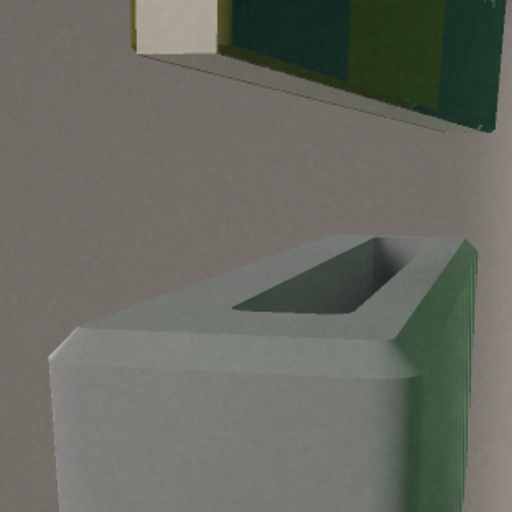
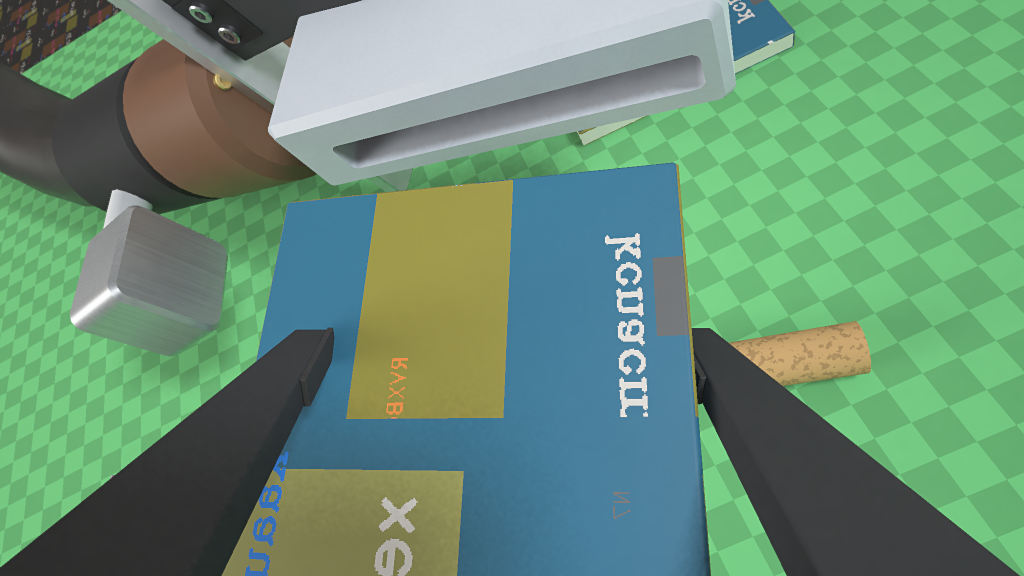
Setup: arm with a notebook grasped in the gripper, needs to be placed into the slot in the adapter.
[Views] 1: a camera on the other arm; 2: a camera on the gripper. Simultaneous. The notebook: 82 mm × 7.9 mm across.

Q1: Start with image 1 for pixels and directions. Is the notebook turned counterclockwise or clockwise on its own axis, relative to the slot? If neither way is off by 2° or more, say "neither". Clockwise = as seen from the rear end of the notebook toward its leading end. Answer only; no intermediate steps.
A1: Clockwise
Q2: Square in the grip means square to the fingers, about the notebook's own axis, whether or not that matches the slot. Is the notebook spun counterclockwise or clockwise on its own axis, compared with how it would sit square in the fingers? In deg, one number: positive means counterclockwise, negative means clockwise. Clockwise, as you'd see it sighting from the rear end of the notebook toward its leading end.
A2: 15
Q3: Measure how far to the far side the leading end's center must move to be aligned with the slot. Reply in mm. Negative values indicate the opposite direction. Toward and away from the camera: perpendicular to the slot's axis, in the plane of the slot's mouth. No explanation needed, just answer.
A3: 5.3
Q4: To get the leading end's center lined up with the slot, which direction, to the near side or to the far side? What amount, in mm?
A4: Far side, 5.3 mm
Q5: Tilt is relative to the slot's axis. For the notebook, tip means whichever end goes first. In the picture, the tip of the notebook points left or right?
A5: left
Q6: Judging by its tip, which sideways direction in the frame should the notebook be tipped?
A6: Right
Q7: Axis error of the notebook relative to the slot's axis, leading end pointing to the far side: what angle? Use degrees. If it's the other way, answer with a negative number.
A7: -1
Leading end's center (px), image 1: [375, 107]
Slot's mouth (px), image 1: [367, 261]
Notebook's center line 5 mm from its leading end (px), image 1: [378, 54]
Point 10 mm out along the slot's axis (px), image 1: [369, 168]
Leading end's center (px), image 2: [472, 192]
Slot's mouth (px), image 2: [498, 120]
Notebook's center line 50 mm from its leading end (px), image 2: [454, 440]
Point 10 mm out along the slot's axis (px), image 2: [494, 160]
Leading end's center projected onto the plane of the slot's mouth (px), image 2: [479, 129]
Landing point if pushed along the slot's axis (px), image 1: [371, 266]
